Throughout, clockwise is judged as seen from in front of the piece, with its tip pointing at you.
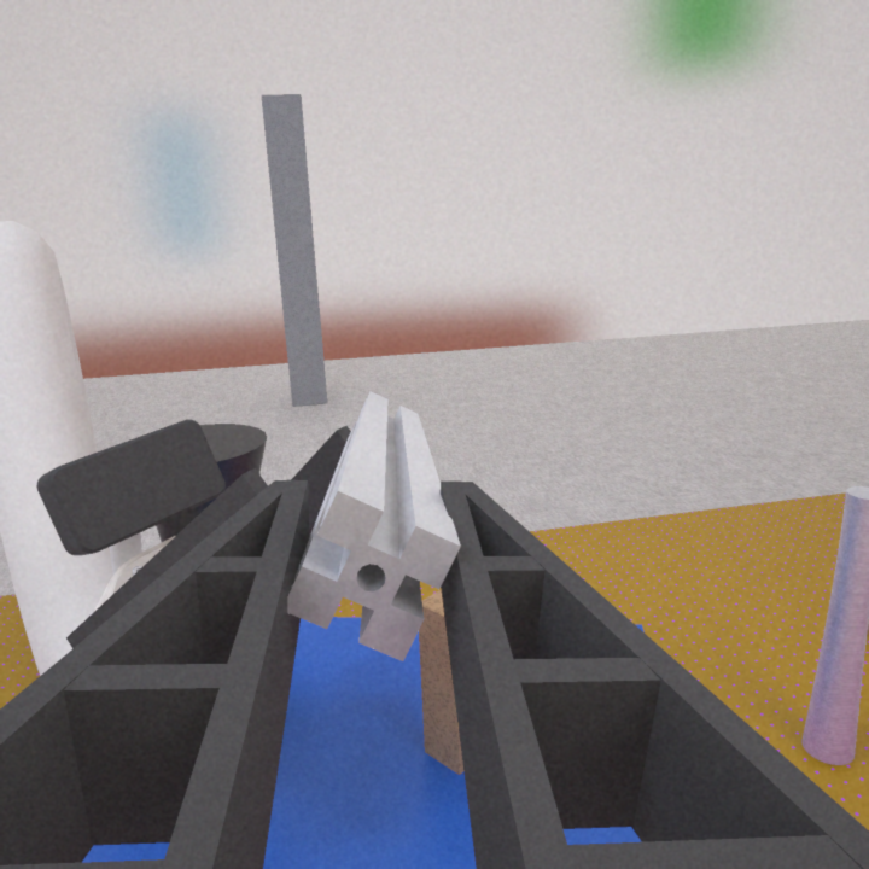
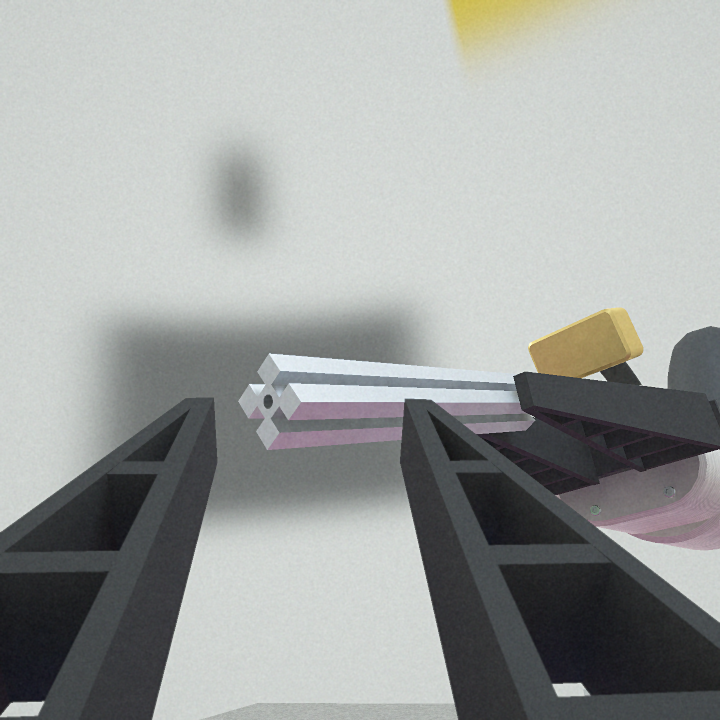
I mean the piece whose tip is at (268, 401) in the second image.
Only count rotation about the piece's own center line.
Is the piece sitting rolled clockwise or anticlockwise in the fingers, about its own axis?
Anticlockwise
